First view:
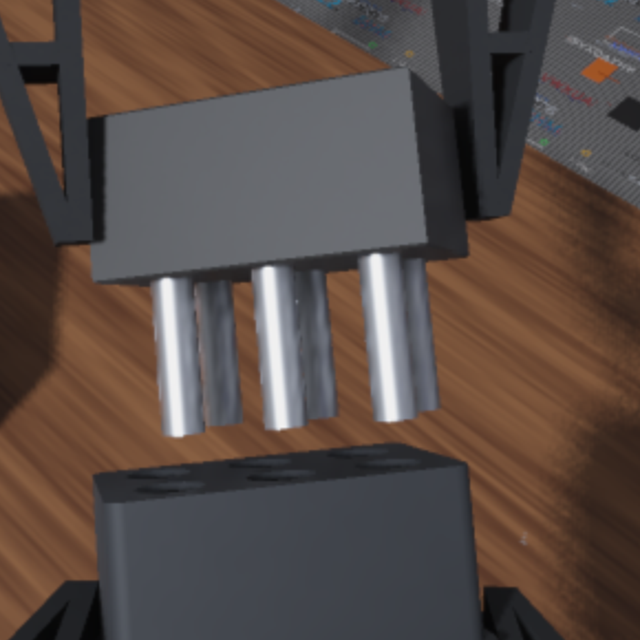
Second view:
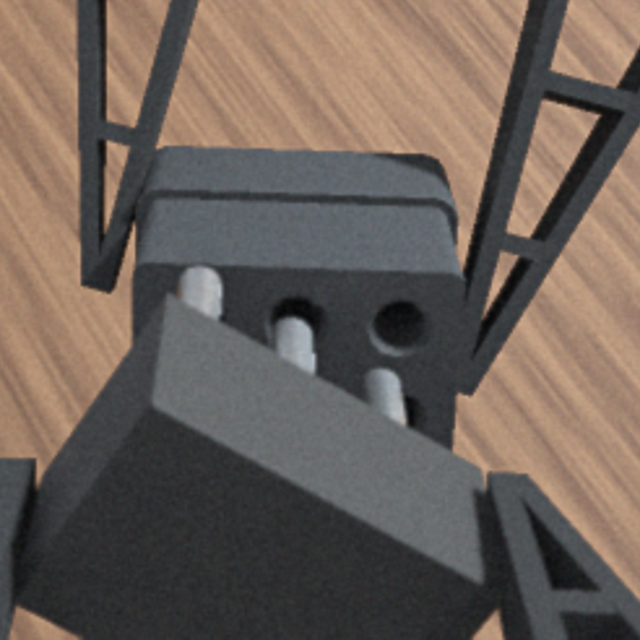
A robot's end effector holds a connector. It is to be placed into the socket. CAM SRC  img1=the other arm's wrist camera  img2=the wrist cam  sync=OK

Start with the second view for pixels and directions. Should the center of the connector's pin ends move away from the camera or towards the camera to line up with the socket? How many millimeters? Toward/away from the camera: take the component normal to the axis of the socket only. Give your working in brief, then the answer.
The second view: leading end at (262, 375), socket at (295, 369)
The first view: leading end at (303, 421), socket at (269, 469)
Let g be the gap along the axis, d the offset away from the second view's camera, and s the offset to the right in the second view
s ≈ -3.8 mm
In the second view it looks 0.6 mm out along the axis: 0.51 g + 0.86 d + 0.02 s = 0.6
In the first view it looks 4.8 mm out along the axis: 0.99 g + 0.12 d - 0.03 s = 4.8
Solving: g = 5.0 mm, d = -2.2 mm
So: away, 2.2 mm
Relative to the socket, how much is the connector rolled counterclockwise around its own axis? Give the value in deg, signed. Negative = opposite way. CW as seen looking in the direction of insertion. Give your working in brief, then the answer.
Across its leading end, its midline runs from (159, 318) to (362, 431)
Matched to the socket, that would run from (142, 372) to (382, 379)
So it's rolled about 31° clockwise
So: -31
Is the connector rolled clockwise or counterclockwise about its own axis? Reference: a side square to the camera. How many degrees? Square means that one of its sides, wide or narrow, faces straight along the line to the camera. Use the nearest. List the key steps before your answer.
Across its leading end, its midline runs from (159, 318) to (362, 431)
Square to the camera, that would run from (142, 373) to (382, 378)
So it's rolled about 32° clockwise
So: clockwise, 32 degrees
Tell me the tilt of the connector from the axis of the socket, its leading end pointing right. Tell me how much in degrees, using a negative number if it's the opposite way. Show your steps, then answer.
Leading end at (262, 375)
30 mm back along its center line: (259, 558)
If it were straight, that would be at (257, 549)
The difference has a component of 1.7 px right
At about 10.81 px/mm, that's 1.7 / 10.81 = 0.2 mm
Its tail end leans asin(0.2 / 30) = 0° that way
So: 0
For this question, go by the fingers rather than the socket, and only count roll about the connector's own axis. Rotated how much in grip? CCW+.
-31°
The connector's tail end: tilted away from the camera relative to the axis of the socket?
yes
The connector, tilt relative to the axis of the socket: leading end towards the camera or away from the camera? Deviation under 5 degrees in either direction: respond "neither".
neither
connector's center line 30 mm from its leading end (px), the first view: (280, 158)
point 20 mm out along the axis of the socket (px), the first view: (256, 291)
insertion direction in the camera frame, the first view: [0.08, 0.99, -0.10]
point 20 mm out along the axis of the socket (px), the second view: (296, 472)
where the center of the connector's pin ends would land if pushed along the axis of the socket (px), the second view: (262, 352)
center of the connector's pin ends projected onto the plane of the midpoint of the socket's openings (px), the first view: (307, 467)
